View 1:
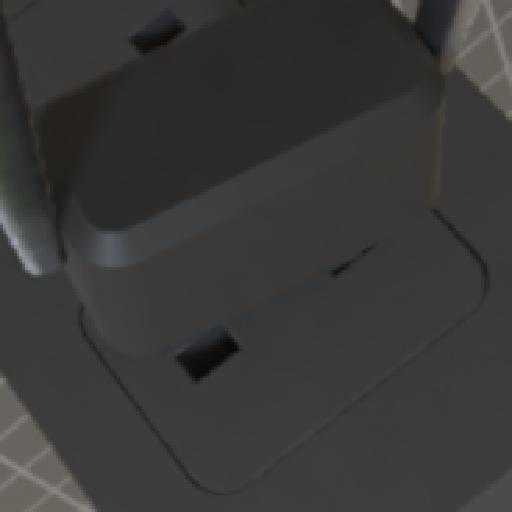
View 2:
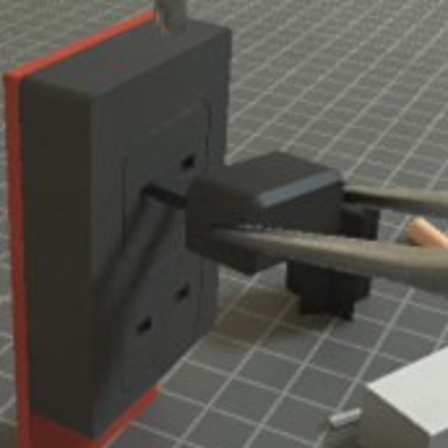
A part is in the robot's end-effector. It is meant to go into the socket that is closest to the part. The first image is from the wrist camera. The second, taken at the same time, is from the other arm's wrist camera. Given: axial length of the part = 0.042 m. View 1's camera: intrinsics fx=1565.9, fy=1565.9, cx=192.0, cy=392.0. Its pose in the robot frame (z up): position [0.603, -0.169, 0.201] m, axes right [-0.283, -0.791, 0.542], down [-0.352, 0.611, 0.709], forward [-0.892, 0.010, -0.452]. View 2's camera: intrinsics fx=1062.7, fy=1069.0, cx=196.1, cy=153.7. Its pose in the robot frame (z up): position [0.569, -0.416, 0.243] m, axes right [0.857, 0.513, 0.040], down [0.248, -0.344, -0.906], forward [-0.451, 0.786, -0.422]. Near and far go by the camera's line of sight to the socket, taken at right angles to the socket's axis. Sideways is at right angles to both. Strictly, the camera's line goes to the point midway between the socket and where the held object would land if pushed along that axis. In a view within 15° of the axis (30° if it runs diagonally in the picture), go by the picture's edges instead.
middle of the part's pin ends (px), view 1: [254, 295]
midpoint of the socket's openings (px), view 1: [276, 297]
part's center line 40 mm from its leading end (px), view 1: [229, 108]
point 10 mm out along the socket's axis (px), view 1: [257, 264]
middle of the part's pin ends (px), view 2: [183, 179]
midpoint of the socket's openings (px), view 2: [168, 179]
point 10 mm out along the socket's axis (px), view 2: [197, 188]
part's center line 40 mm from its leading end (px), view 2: [295, 221]
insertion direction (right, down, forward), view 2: [-0.86, -0.25, 0.45]
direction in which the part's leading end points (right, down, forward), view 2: [-0.75, -0.26, 0.61]
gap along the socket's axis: 4.0 mm
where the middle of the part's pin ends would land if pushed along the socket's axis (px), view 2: [172, 176]
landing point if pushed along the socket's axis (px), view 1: [262, 308]

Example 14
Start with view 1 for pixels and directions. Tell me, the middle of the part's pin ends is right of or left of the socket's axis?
left

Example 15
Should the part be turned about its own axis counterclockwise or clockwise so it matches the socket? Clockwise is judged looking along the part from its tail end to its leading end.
counterclockwise

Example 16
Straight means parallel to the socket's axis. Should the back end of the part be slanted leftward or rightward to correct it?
It should be slanted leftward.

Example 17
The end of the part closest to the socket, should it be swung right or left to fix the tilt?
It should be swung right.
